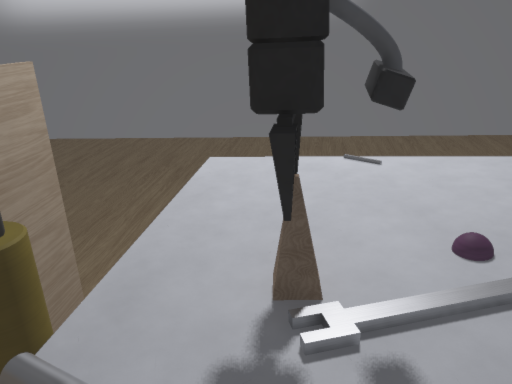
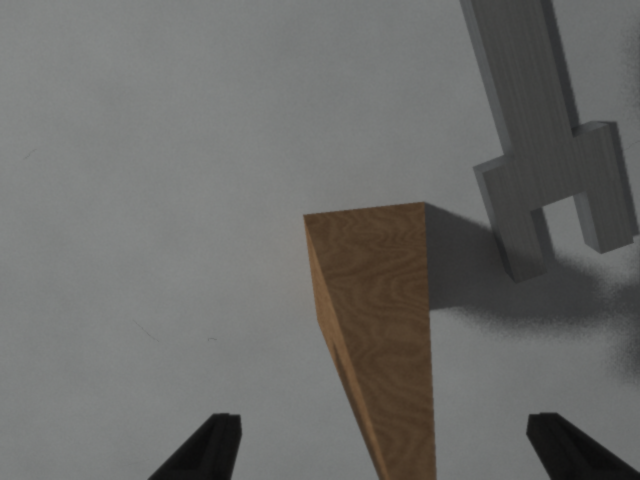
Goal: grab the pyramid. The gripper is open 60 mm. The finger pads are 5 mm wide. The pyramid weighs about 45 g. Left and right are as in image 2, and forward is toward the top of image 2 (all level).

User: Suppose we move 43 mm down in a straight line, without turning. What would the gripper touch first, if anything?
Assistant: Nothing
